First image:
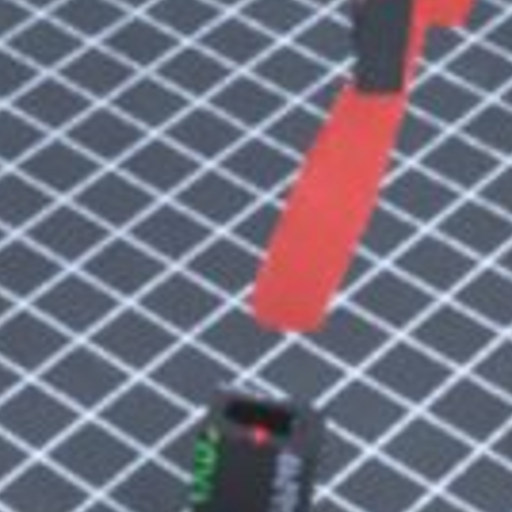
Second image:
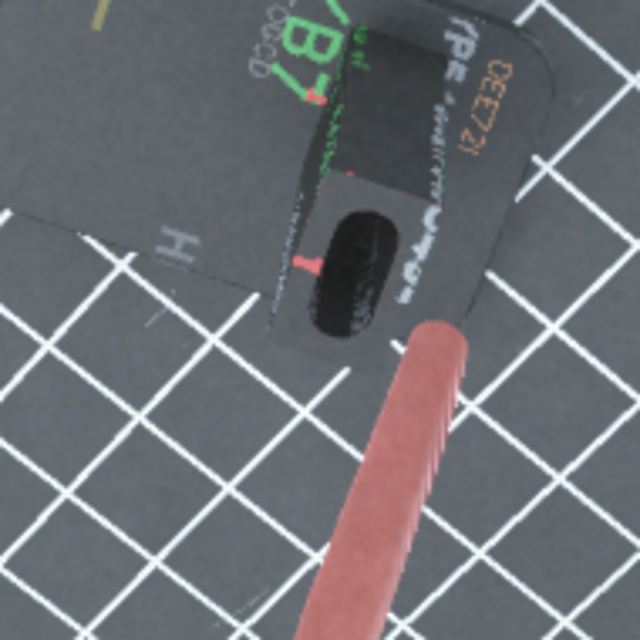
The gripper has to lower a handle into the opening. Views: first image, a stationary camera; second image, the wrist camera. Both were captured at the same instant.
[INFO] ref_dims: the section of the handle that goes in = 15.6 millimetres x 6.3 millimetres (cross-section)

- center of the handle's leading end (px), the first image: [280, 322]
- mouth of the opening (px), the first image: [264, 417]
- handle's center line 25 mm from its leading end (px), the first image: [311, 248]
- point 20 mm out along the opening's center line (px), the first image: [274, 346]
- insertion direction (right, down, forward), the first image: [-0.01, 0.72, 0.69]
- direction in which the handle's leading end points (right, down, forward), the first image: [-0.14, 0.57, 0.81]
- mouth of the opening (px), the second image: [353, 274]
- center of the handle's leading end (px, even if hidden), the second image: [438, 360]
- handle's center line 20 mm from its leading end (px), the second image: [398, 471]
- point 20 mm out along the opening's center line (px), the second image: [343, 352]
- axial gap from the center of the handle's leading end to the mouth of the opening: 17.1 mm
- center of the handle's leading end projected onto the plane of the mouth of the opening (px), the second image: [440, 293]
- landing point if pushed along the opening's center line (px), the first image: [271, 383]

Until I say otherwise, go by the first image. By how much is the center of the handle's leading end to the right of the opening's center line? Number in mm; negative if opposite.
0.5

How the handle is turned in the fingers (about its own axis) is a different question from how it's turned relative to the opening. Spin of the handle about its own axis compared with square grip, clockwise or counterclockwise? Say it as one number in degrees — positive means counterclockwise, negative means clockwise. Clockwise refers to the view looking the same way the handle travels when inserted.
-6

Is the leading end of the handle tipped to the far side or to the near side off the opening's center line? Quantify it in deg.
far side, 9 degrees

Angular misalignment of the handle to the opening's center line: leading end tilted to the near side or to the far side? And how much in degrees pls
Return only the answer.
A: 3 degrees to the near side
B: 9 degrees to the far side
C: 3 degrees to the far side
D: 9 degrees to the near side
B

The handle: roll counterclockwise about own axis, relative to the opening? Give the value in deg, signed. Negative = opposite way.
8

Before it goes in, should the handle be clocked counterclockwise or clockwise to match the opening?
clockwise

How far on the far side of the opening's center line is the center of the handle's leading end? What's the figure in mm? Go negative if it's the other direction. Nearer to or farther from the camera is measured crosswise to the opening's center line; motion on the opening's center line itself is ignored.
10.4

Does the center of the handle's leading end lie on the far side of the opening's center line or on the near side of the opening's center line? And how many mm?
far side, 10.4 mm

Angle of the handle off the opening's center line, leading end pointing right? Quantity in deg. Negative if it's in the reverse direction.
-9

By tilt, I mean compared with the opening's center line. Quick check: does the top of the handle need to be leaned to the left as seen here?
Yes.

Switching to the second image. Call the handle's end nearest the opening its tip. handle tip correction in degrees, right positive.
-10

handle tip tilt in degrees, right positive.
10

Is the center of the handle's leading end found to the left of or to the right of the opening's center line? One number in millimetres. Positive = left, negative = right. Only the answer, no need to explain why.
-10.4

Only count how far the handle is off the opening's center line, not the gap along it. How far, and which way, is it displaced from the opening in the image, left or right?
10.4 mm right

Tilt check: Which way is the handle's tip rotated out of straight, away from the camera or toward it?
The tip is rotated 8° toward the camera.

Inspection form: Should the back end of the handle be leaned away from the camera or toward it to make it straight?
The back end should be leaned 8° toward the camera.
